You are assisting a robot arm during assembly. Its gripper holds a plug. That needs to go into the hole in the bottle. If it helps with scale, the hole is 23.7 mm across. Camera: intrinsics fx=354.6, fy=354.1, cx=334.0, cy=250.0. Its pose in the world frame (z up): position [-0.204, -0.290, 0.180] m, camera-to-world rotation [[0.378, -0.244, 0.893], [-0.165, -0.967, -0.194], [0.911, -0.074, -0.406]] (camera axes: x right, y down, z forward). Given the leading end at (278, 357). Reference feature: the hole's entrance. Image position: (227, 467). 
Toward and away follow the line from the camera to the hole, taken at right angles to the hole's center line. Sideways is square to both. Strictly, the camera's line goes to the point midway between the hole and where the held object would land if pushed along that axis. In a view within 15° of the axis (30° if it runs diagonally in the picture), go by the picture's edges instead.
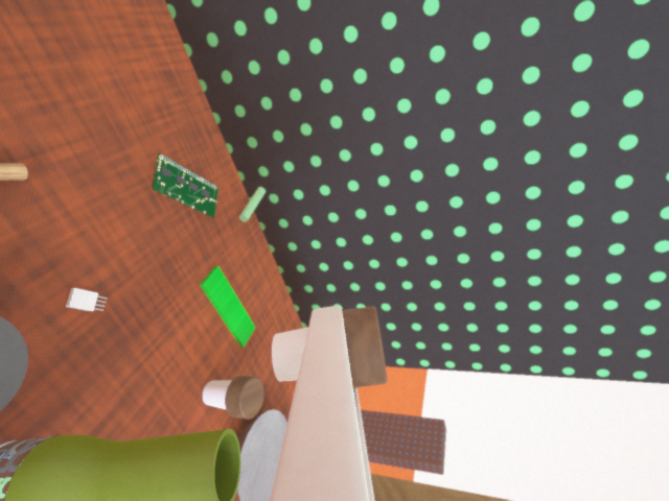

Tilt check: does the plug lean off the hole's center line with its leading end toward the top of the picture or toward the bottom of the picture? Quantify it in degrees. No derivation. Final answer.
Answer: 0°
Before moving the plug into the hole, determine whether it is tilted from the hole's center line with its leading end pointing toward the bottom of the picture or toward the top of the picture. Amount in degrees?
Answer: 0°
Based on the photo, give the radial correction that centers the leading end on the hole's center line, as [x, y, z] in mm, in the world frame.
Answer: [-19.7, -33.0, 7.1]
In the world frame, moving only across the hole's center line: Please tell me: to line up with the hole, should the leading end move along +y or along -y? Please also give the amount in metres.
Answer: 0.0330 m -y
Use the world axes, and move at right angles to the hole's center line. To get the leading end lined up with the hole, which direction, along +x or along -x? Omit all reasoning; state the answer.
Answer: -x
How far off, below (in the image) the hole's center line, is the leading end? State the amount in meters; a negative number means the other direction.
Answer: -0.0391
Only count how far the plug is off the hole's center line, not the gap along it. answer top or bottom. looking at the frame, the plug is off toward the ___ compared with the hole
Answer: top
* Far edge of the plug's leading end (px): (284, 359)
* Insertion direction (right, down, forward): [-0.99, 0.15, 0.08]
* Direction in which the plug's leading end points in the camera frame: [-0.99, 0.15, 0.08]
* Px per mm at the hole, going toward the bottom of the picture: 2.9
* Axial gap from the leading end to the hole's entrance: 0.0227 m
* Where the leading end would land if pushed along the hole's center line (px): (227, 363)
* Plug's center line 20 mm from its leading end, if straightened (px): (324, 351)
